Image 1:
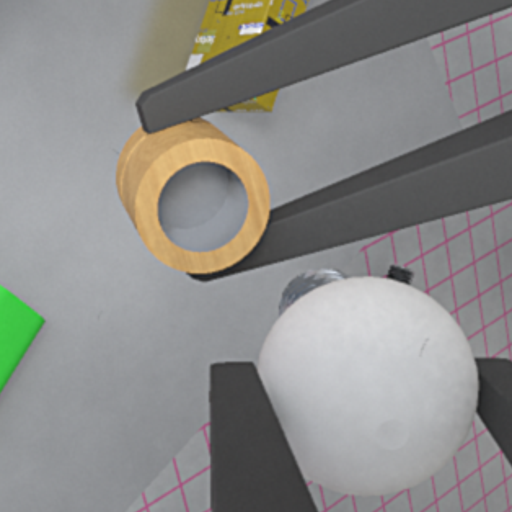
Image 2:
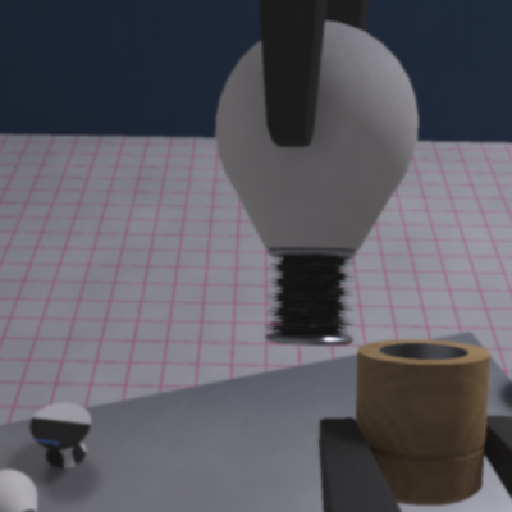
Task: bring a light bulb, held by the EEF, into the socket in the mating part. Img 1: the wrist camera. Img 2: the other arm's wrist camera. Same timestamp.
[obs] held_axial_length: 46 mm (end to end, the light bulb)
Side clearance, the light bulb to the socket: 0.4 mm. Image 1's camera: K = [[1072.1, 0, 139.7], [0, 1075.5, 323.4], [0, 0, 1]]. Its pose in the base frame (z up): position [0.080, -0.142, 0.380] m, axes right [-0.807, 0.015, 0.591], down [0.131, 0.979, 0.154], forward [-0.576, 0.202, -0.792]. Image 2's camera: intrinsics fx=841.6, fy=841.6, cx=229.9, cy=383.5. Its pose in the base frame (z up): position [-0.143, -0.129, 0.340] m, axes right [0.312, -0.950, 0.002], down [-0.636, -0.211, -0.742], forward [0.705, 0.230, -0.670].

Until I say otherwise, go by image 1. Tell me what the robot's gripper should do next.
Swing the light bulb's tail end 6.4 degrees right, pivoting on its leading end. Move the light bulb 19 mm left and 16 mm up in the image. Then guide it straight in.
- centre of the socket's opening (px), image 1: [203, 207]
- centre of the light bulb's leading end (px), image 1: [319, 306]
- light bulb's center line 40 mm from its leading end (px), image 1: [380, 413]
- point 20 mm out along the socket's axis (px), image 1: [232, 242]
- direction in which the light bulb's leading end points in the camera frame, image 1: [-0.04, -0.36, 0.93]
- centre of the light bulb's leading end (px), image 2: [308, 342]
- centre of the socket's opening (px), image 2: [423, 351]
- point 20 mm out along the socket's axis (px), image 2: [428, 231]
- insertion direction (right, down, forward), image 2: [0.01, 0.97, 0.23]
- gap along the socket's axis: 4 mm
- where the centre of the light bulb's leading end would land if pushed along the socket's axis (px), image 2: [308, 369]
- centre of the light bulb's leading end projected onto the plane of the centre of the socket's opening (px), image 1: [311, 298]
